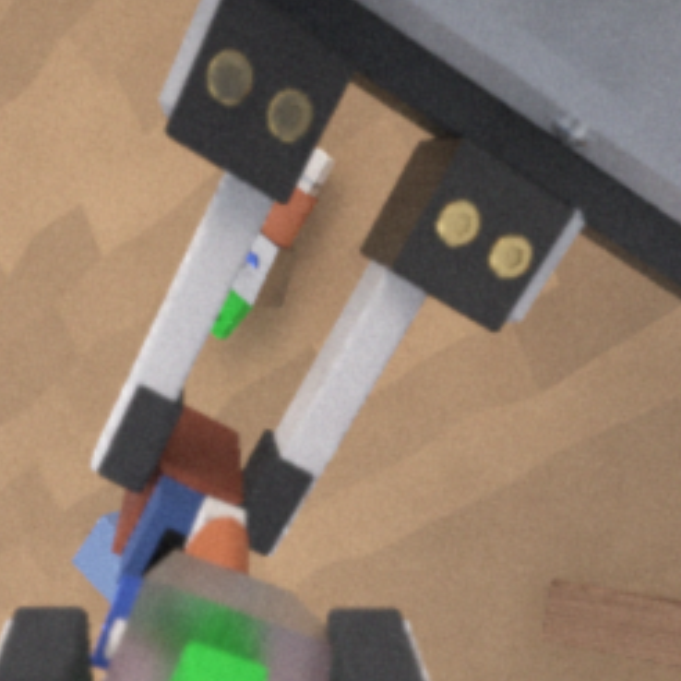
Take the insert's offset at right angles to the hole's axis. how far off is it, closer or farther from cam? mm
closer, 6.8 mm
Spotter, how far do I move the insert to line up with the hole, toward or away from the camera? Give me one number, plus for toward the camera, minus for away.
-6.8 mm
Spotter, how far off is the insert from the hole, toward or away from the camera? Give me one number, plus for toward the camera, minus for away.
+6.8 mm
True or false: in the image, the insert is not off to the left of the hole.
True
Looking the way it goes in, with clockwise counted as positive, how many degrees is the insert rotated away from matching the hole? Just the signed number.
-6
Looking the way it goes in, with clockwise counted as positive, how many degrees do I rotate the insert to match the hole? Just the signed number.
+6
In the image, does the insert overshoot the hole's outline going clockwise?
No.
